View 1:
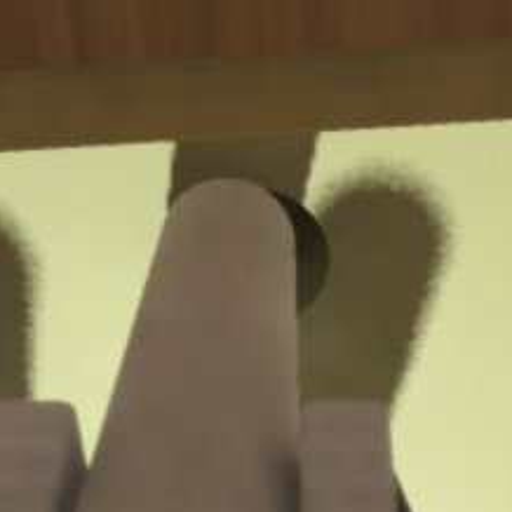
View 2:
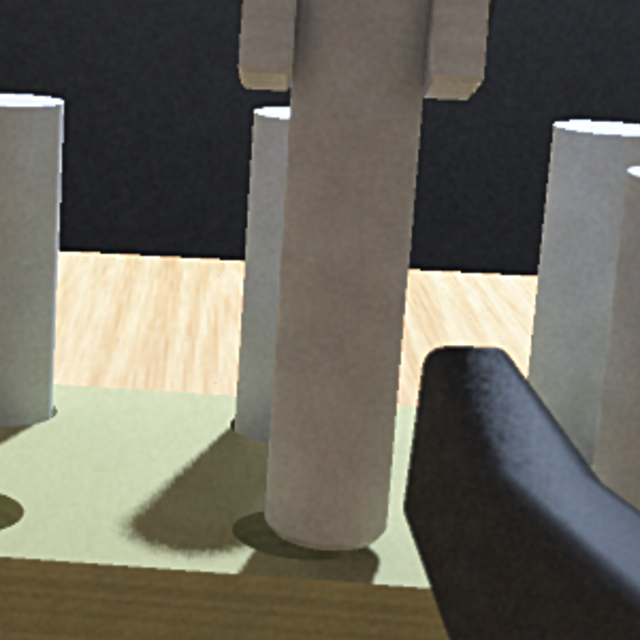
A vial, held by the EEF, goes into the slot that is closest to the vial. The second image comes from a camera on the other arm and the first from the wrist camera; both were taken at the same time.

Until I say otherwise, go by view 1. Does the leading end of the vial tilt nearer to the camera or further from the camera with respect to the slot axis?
further

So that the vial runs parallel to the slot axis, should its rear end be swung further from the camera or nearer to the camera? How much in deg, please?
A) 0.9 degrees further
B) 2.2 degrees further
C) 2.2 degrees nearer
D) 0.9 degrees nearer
B

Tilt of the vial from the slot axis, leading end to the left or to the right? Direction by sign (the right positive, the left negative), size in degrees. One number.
0.0

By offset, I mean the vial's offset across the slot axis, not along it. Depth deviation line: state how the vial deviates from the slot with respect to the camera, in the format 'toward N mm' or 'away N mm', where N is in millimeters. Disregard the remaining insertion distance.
toward 2.3 mm

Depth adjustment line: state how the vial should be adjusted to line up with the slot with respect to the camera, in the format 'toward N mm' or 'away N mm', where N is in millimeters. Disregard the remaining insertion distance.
away 2.3 mm

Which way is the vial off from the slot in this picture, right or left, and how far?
Left, 3.3 mm

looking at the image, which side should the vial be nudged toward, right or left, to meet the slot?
right
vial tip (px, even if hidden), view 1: (228, 243)
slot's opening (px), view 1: (258, 260)
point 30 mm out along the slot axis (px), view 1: (249, 389)
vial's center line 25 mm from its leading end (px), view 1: (215, 335)
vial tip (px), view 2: (324, 527)
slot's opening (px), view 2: (297, 534)
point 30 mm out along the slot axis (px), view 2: (315, 282)
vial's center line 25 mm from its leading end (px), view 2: (340, 317)
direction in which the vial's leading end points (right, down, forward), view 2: [-0.02, 0.97, 0.26]
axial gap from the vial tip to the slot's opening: 2.2 mm
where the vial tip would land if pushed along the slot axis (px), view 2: (323, 545)
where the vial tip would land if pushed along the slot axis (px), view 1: (229, 235)

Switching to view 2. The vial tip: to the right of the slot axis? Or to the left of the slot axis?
right
